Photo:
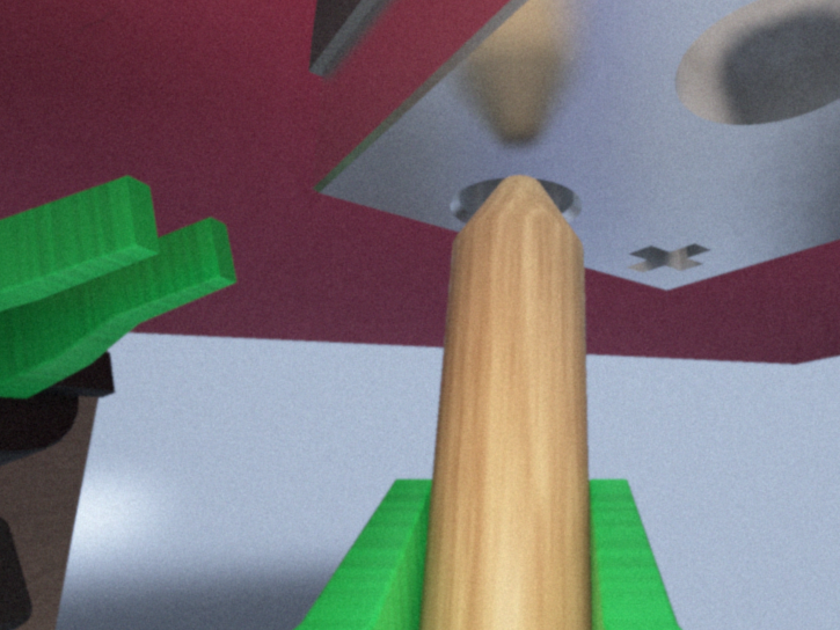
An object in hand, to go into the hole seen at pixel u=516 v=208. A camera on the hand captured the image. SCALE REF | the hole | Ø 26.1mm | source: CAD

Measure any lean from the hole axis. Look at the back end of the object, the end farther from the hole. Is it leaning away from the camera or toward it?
Toward it
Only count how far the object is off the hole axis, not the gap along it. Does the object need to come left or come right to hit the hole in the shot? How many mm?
Left, 0.9 mm
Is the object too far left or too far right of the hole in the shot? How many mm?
Right, 0.9 mm
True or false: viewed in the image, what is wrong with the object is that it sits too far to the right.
True
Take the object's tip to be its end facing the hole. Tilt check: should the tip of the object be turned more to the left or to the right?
left
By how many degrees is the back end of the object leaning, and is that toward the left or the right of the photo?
2°, toward the left.
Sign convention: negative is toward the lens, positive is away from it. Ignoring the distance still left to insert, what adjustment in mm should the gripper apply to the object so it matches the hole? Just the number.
20.3
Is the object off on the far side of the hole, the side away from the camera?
No
